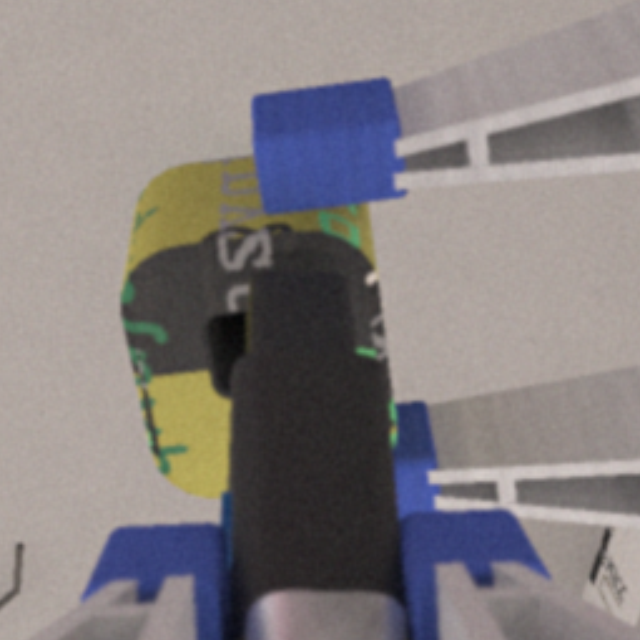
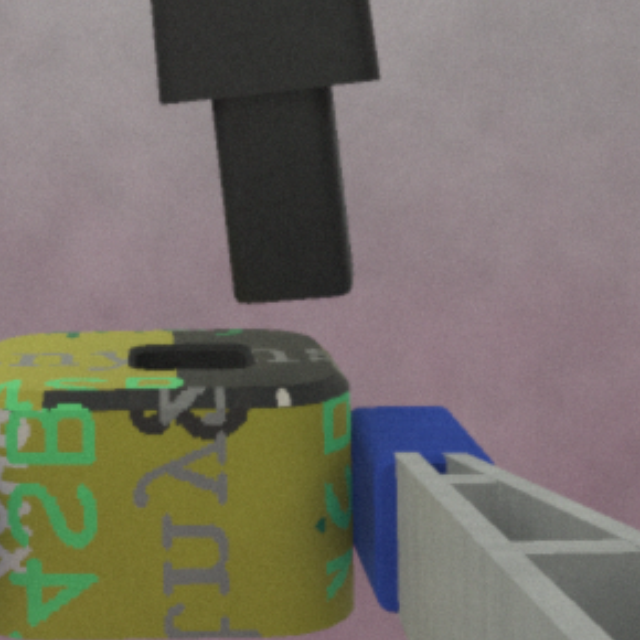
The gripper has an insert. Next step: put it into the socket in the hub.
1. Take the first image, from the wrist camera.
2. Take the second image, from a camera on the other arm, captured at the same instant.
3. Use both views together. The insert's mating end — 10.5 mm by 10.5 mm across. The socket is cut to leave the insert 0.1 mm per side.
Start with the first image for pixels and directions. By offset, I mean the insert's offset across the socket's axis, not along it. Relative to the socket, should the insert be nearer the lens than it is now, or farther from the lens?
Farther
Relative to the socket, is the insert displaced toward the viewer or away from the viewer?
Toward the viewer
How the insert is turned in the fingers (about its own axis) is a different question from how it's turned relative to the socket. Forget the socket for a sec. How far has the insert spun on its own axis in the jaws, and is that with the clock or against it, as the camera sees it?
6 degrees with the clock
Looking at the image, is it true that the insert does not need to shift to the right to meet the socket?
Yes
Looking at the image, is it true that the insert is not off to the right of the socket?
No
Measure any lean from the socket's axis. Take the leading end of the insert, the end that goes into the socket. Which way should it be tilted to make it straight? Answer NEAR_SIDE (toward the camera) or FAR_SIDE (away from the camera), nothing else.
FAR_SIDE
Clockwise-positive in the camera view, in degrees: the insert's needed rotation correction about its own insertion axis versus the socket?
-10°
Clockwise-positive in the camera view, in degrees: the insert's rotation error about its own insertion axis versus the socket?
10°
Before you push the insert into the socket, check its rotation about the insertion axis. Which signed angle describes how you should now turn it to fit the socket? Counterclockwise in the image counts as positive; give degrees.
+10°
